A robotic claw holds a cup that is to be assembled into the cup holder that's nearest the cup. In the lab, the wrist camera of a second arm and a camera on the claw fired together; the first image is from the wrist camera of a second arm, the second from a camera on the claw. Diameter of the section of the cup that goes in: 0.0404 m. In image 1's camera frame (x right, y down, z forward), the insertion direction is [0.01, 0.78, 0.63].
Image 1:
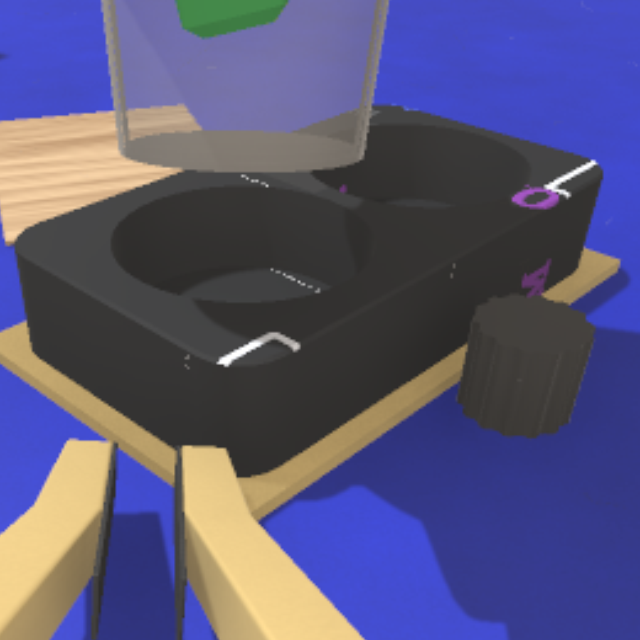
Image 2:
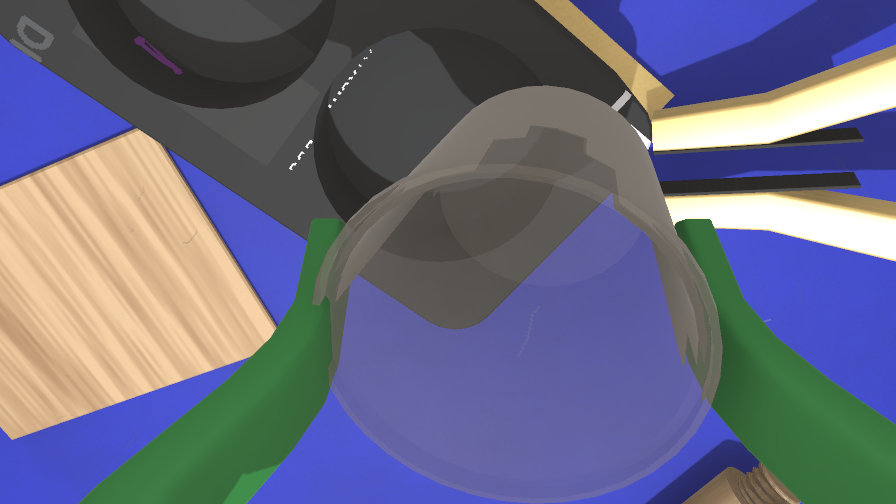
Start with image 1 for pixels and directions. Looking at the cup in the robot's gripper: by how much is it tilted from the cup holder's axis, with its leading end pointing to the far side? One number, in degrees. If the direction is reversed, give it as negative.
-12
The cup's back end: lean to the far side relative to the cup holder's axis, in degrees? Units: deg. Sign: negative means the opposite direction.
12
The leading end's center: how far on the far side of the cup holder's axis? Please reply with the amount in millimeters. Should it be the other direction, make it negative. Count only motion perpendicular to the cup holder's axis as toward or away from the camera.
-20
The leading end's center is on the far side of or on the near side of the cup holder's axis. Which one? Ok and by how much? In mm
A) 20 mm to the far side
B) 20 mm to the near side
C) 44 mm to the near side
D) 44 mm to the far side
B
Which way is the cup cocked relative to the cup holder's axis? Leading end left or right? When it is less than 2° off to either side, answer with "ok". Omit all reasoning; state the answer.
ok
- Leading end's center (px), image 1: (241, 151)
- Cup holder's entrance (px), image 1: (242, 237)
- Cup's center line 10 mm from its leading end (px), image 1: (242, 86)
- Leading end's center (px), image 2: (542, 193)
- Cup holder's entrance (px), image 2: (437, 154)
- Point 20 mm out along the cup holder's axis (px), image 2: (435, 192)
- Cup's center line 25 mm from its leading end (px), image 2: (527, 259)
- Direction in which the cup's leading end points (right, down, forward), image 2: [0.20, -0.47, 0.86]
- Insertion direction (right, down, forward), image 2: [0.00, -0.48, 0.88]
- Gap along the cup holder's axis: 25 mm
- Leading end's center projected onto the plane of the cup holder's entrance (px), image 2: (529, 146)
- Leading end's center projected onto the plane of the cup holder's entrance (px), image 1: (240, 284)
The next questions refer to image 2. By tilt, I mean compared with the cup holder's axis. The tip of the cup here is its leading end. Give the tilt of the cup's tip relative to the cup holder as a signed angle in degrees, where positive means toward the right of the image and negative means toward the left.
+12°
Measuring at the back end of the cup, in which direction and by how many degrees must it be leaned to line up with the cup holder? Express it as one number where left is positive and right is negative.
-12°
